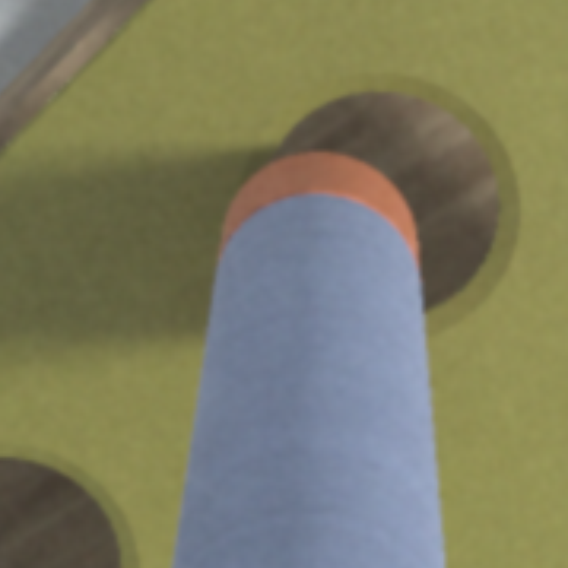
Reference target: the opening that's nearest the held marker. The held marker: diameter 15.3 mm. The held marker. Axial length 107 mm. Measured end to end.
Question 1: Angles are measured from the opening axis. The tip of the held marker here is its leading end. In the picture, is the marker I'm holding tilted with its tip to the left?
Yes

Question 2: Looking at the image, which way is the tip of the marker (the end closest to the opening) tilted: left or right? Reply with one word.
left

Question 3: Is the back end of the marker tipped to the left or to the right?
right

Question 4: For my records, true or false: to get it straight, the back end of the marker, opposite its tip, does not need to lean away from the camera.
True

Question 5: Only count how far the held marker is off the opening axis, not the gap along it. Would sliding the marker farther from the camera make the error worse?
Yes

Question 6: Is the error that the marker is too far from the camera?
Yes

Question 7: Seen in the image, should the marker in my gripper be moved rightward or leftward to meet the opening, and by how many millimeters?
Rightward, 4.3 mm
